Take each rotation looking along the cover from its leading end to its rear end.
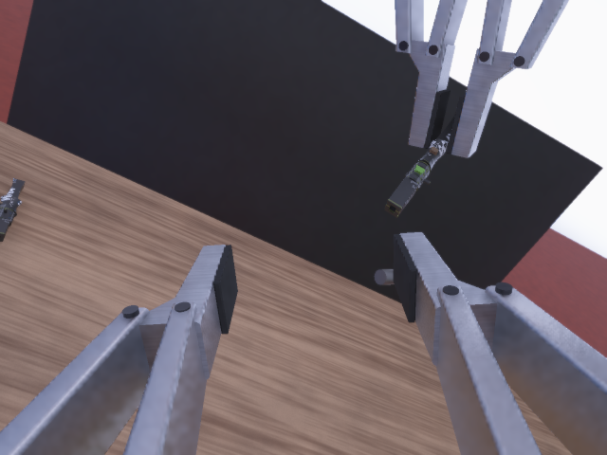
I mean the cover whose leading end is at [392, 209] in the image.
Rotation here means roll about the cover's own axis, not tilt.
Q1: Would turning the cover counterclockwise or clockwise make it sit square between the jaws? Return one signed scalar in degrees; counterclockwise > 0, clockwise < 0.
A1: 15
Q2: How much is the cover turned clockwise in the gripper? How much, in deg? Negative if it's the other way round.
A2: 15
